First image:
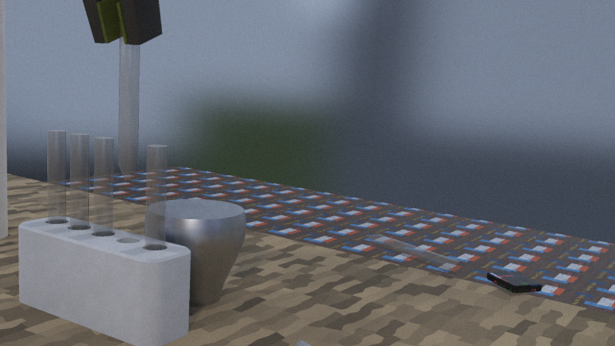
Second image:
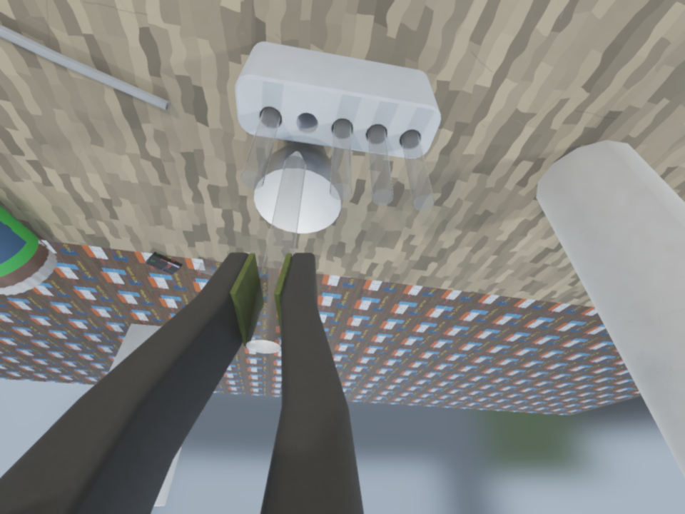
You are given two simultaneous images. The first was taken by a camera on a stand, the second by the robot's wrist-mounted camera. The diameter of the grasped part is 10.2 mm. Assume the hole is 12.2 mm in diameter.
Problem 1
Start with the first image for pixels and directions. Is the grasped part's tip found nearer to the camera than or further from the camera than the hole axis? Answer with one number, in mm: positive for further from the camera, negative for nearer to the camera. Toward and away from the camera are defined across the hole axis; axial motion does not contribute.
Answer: -3.7

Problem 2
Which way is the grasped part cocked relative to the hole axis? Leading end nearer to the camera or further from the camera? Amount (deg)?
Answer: 0°
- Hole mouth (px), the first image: (128, 240)
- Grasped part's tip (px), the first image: (127, 180)
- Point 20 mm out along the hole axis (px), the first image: (128, 203)
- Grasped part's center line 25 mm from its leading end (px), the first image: (128, 133)
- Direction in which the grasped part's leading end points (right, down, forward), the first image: [-0.06, 0.99, 0.16]
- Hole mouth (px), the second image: (307, 123)
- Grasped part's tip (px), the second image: (297, 153)
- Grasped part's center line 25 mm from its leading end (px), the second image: (291, 187)
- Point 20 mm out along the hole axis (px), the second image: (303, 144)
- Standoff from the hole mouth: 33.4 mm
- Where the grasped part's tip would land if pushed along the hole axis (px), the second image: (303, 117)
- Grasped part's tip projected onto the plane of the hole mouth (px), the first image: (126, 241)
